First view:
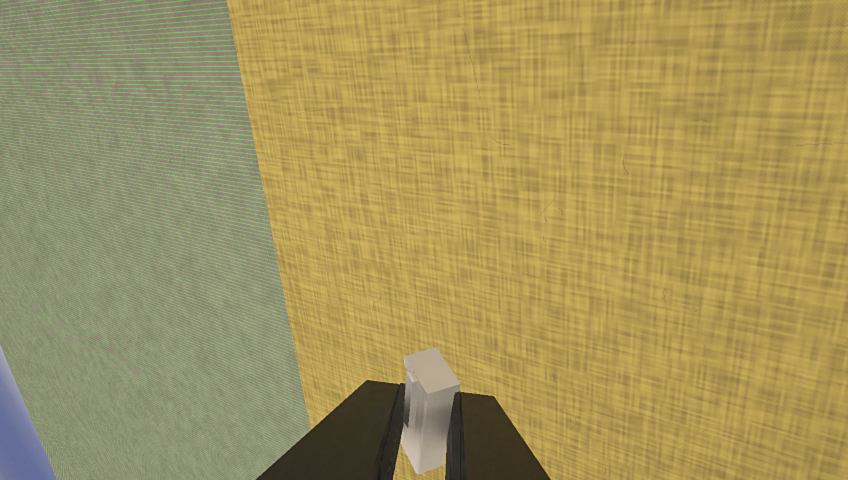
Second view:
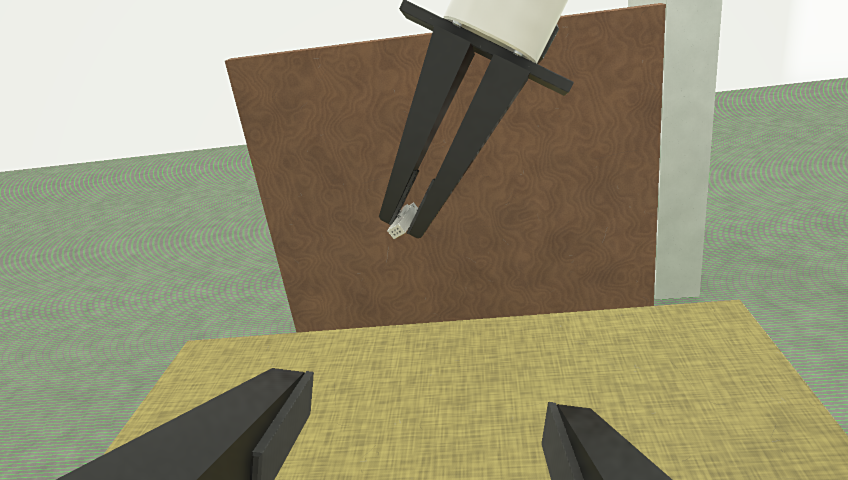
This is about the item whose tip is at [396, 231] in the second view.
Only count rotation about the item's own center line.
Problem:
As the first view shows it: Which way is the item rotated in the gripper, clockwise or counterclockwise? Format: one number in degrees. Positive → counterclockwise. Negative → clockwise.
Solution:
30.8
